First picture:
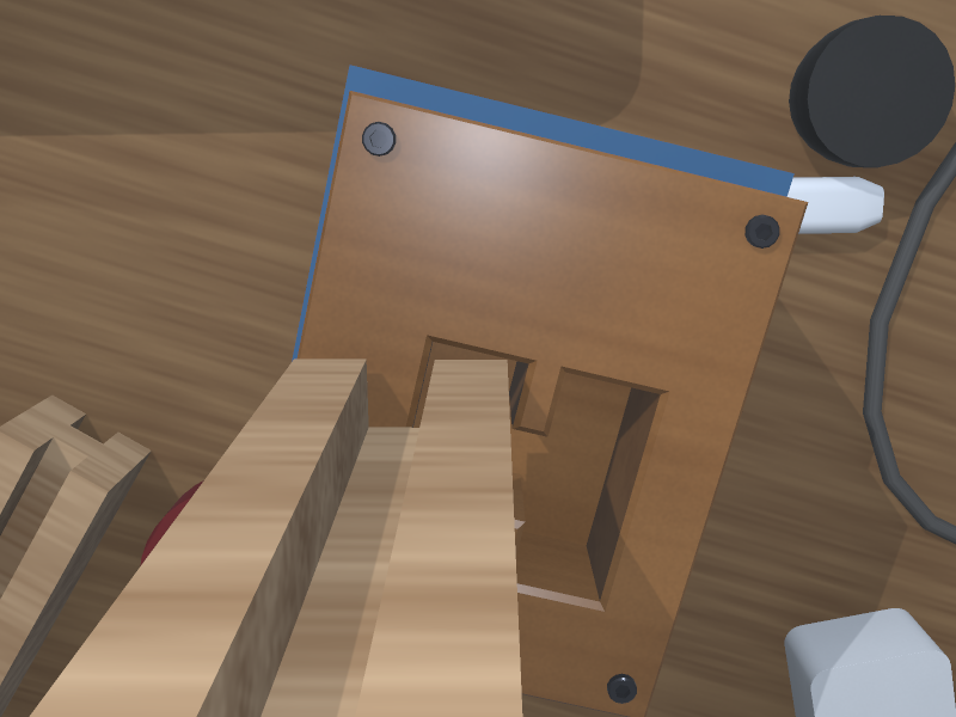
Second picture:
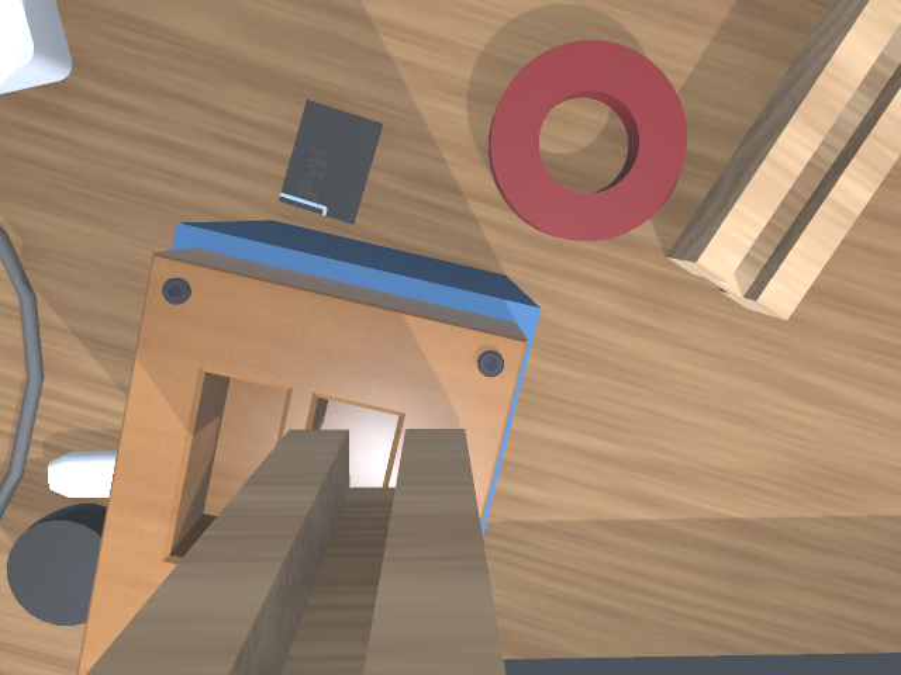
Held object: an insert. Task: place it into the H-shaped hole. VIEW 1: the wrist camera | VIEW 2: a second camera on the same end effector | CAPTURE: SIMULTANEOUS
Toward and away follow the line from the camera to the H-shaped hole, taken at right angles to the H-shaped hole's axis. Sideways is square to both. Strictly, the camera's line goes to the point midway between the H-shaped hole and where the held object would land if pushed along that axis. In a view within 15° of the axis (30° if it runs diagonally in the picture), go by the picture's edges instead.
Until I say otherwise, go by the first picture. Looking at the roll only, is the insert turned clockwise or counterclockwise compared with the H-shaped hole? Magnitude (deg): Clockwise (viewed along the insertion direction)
13° counterclockwise
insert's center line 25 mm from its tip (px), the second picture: [365, 569]
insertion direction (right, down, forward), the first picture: [0.01, -0.23, 0.97]

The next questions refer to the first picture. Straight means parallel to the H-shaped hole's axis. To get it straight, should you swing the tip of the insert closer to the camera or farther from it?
farther
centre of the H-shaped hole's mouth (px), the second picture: [282, 488]
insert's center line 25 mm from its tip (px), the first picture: [383, 535]
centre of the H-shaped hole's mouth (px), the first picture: [519, 478]

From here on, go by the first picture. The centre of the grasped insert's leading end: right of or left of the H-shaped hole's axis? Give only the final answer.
left

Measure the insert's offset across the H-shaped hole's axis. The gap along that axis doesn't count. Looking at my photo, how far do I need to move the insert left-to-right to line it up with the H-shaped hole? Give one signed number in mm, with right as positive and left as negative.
+18 mm
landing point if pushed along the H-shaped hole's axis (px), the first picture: [404, 452]
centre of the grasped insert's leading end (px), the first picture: [403, 458]

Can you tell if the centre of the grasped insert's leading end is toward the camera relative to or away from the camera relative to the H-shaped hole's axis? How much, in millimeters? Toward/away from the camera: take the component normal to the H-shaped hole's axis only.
3 mm toward

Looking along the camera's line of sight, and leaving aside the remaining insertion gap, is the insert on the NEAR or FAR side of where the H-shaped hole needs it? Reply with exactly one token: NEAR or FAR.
NEAR
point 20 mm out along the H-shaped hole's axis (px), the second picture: [256, 530]

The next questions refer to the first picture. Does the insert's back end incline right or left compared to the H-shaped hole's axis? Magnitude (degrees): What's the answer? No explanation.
0°

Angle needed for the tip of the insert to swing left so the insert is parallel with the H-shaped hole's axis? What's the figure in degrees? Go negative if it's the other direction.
0
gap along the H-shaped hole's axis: 3 mm
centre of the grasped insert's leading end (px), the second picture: [378, 514]
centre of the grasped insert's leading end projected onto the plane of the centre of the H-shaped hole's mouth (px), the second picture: [379, 509]
